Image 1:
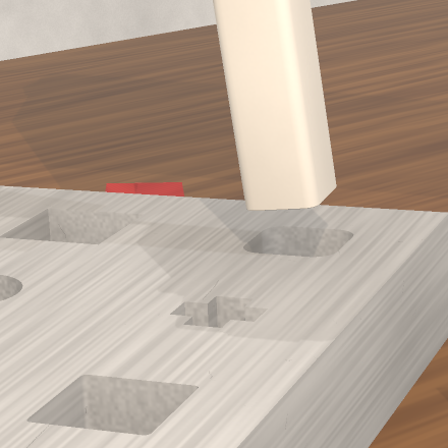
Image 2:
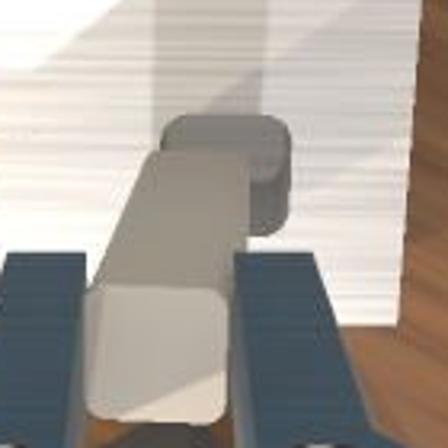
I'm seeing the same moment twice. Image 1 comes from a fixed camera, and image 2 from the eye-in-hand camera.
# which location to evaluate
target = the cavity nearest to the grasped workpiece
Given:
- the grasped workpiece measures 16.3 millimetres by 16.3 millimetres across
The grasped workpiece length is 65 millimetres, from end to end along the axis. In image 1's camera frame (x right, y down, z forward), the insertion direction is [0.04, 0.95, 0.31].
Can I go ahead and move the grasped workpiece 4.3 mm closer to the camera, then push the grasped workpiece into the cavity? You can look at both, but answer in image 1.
No. That move goes the wrong way. Swing the grasped workpiece's rear end 7° right, pivoting on its tip. Move the grasped workpiece 4.3 mm farther from the camera. Then push it straight in.
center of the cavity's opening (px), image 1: (298, 241)
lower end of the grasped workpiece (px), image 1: (291, 197)
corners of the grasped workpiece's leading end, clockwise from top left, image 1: (242, 211), (268, 187), (339, 184), (316, 208)
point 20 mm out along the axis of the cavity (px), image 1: (296, 151)
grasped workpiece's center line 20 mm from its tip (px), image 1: (277, 106)
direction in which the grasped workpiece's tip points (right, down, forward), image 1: [0.16, 0.93, 0.32]
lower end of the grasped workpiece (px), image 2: (196, 202)
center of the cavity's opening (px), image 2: (225, 176)
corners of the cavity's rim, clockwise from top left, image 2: (160, 113), (293, 114), (288, 237), (160, 236)
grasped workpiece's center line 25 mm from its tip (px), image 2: (183, 250)
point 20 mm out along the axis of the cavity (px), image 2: (225, 223)
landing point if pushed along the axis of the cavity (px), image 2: (197, 177)
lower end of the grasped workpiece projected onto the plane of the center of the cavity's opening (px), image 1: (293, 247)
